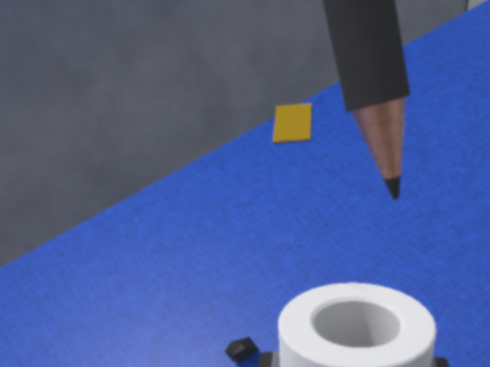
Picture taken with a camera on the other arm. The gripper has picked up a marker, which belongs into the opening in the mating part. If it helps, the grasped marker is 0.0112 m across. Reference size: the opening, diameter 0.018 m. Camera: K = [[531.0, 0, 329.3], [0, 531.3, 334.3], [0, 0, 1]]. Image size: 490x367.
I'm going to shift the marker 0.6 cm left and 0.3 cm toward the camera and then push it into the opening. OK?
Not yet. Swing the marker's back end 16.0 deg right and 8.3 deg toward the camera, pivoting on its leading end. Then make that move, and slide it straight in.

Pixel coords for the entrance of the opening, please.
(357, 320)

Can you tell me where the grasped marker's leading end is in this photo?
(396, 199)

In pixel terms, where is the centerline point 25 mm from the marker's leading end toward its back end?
(367, 48)

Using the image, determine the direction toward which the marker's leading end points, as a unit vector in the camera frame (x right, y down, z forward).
[0.24, 0.88, 0.40]

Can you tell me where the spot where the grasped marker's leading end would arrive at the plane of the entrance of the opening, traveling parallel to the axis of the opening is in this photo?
(385, 313)

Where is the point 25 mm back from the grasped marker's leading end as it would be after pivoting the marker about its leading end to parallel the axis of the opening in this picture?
(411, 44)
